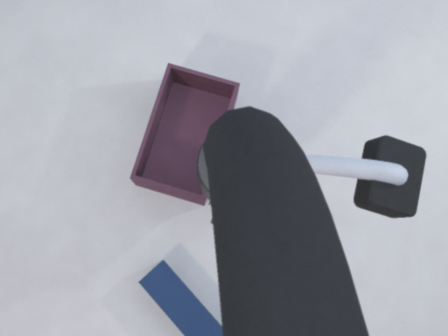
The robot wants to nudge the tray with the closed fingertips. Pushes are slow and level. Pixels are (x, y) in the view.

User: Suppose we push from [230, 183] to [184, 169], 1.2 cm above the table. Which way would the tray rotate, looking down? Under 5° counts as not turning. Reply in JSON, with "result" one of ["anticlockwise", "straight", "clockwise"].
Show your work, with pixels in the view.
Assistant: In the view, it goes mostly left.
The center of mass is at [186, 136].
The push's line passes below the center of mass.
Pushing left, below the center of mass, turns it clockwise.
Answer: {"result": "clockwise"}
